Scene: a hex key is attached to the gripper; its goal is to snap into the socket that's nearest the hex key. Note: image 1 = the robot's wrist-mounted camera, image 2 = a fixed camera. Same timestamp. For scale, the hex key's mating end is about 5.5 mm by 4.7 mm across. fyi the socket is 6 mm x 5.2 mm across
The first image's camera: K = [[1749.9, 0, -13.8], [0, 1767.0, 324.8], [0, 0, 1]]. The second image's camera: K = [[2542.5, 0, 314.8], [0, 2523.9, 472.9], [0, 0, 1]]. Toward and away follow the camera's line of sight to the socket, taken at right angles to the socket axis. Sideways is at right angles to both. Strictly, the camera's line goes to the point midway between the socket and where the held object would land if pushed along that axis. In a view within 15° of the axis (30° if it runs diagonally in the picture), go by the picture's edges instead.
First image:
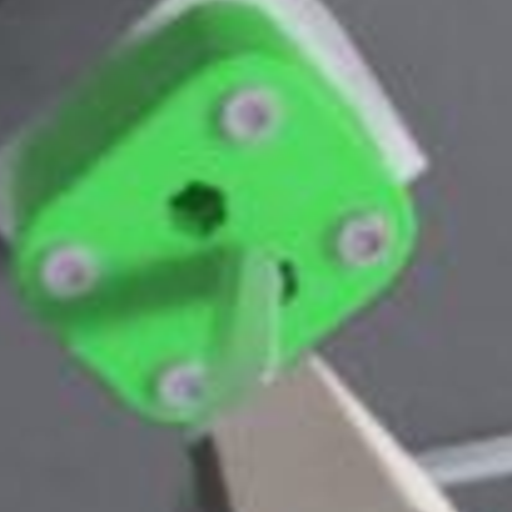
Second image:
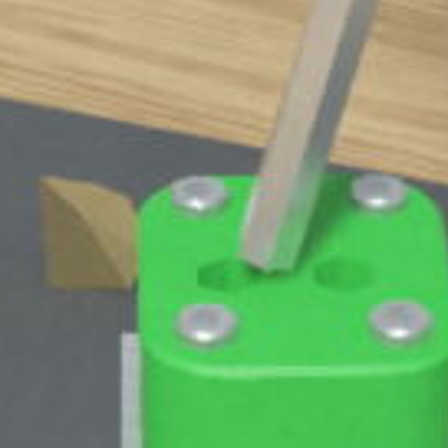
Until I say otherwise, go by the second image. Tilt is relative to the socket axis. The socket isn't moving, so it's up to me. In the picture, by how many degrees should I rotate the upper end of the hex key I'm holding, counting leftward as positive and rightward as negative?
14°

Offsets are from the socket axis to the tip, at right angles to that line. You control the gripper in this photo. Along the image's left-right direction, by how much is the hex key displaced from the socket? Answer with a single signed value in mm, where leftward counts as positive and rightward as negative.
-3.0 mm
